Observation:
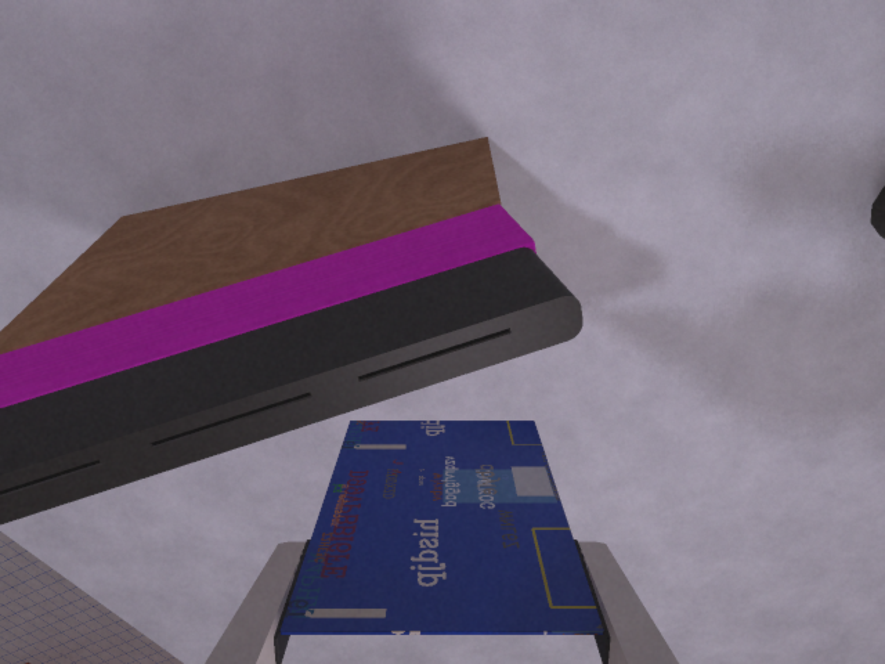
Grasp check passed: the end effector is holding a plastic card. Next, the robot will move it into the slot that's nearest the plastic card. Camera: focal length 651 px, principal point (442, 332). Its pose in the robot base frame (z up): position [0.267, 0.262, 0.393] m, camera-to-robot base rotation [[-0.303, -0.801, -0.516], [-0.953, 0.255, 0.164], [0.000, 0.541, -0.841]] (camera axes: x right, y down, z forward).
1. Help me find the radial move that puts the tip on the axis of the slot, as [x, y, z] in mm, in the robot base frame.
[-2.9, -5.7, -1.4]
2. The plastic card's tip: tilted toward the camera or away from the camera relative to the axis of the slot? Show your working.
If it were straight, the plastic card would be seen about 40° from end-on
It's seen about 24° from end-on
Its tail end leans 40 - 24 = 16° toward the camera, so its tip points away from the camera
=> Away
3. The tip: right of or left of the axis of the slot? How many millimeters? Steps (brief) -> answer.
Tip at (442, 421), slot at (435, 354)
Gap along the axis ≈ 38.3 mm
Pushed straight in, it lands at (416, 354)
Its miss has a component of 17.1 px left
Scale that way ≈ 2.9 px/mm
Offset = 17.1 / 2.9 = 5.9 mm
=> Left, 5.9 mm
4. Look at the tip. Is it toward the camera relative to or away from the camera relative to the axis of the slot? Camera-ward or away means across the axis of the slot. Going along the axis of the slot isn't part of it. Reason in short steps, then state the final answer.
Tip at (442, 421), slot at (435, 354)
Gap along the axis ≈ 38.3 mm
Pushed straight in, it lands at (416, 354)
Its miss has a component of 7.1 px toward the camera
Scale that way ≈ 2.42 px/mm
Offset = 7.1 / 2.42 = 2.9 mm
=> Toward
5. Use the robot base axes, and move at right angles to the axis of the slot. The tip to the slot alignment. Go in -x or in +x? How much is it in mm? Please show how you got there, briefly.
Move right ≈ 5.9 mm, along [0.00, -0.97, -0.23]
Move away from the camera ≈ 2.9 mm, along [-1.00, 0.01, -0.02]
x: 5.9 × 0.0 + 2.9 × -1.0 = -2.9 mm
=> -x, 2.9 mm
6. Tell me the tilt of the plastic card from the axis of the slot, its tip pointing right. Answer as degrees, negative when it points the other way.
8
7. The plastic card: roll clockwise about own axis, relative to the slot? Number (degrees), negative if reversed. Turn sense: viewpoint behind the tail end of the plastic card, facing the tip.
14
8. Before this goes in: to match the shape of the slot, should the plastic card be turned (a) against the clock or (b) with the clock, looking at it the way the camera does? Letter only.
a
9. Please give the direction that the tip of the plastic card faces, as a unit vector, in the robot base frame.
[-0.27, 0.09, -0.96]
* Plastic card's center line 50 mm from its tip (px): (442, 515)
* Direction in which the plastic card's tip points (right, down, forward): [0.00, -0.28, 0.96]
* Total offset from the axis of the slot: 6.6 mm
